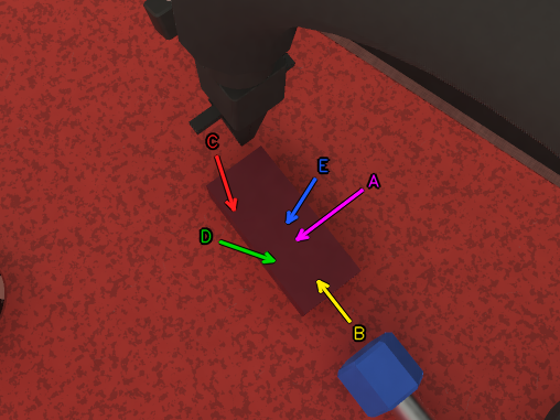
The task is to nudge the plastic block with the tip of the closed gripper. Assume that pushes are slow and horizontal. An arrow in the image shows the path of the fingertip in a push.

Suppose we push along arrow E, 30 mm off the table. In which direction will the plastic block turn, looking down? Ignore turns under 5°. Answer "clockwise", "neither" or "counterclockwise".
neither
